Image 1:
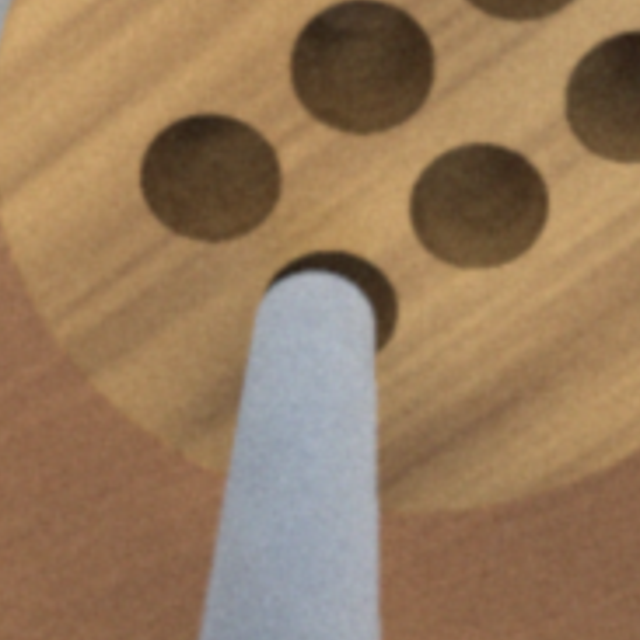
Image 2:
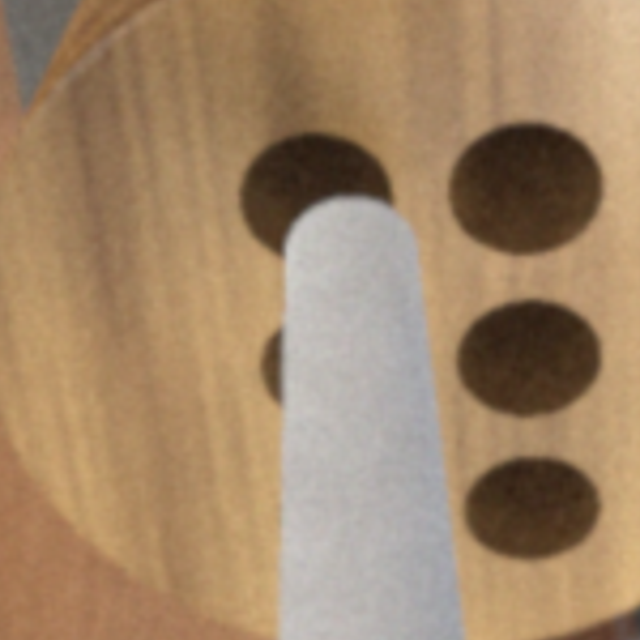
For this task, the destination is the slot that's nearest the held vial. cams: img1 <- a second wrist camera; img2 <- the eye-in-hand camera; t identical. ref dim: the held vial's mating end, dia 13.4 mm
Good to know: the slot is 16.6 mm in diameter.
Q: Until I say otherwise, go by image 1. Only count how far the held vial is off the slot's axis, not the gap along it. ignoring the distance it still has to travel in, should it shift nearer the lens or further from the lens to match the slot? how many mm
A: further from the lens, 4 mm
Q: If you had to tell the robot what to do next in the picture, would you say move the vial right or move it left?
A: I'd say move it right.
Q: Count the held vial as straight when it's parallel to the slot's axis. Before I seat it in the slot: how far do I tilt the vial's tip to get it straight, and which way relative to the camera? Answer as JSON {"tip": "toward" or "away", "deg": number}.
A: {"tip": "toward", "deg": 3}
